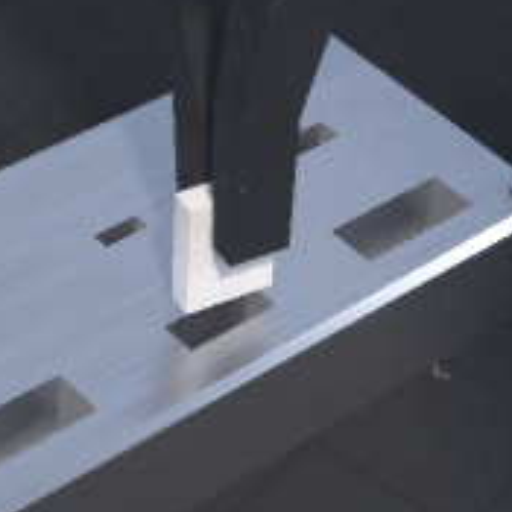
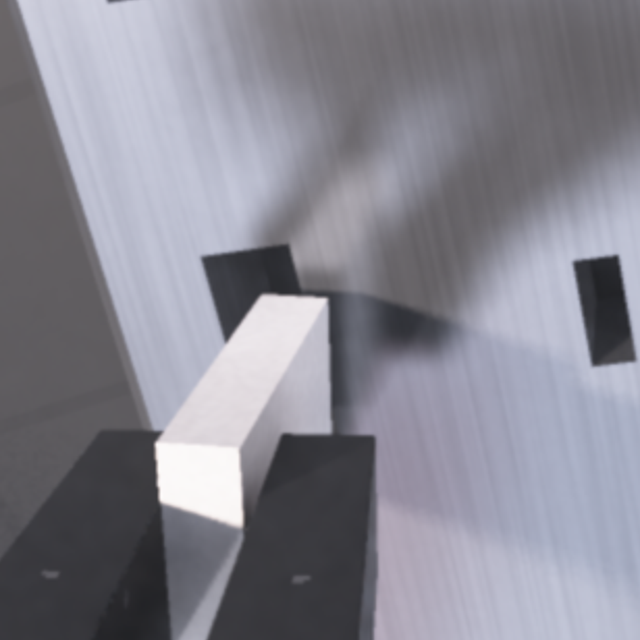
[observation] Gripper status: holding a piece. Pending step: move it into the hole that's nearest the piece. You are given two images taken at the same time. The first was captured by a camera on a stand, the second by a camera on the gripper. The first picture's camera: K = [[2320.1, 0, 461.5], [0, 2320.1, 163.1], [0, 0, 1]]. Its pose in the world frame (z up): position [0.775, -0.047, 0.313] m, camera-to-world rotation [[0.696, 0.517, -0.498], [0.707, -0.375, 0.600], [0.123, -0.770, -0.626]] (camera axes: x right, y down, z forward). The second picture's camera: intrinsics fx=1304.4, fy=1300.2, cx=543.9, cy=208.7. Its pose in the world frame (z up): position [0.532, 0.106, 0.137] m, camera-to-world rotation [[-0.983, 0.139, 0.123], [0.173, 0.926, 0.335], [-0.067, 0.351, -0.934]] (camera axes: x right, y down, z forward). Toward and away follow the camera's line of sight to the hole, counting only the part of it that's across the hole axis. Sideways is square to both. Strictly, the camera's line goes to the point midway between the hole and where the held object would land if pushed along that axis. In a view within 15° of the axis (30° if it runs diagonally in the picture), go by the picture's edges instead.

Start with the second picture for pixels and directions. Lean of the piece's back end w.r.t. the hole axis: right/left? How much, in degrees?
1 deg left

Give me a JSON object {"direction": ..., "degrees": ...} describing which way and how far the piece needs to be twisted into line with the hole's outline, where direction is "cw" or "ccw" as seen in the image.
{"direction": "ccw", "degrees": 12}

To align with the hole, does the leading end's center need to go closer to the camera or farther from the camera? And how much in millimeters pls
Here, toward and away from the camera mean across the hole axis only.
0 mm

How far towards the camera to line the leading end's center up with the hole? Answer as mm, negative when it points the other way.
0

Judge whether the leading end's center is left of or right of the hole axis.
right

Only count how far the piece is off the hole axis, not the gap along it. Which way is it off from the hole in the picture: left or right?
Right
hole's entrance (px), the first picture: (220, 315)
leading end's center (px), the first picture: (222, 290)
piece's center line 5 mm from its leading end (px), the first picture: (223, 268)
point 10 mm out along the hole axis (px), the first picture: (224, 271)
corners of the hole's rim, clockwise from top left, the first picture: (163, 326), (248, 282), (275, 305), (191, 351)
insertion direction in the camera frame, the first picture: [-0.12, 0.77, 0.63]
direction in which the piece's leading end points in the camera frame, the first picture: [-0.10, 0.76, 0.64]
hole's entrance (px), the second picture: (273, 355)
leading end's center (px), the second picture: (298, 391)
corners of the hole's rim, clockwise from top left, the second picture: (200, 256), (289, 243), (342, 449), (258, 459)
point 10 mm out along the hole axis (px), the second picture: (236, 418)
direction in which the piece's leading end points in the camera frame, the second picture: [0.07, -0.33, 0.94]
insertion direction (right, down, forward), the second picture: [0.07, -0.35, 0.93]
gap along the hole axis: 3 mm
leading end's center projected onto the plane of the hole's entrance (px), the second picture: (307, 374)
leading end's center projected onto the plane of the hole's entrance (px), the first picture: (221, 303)
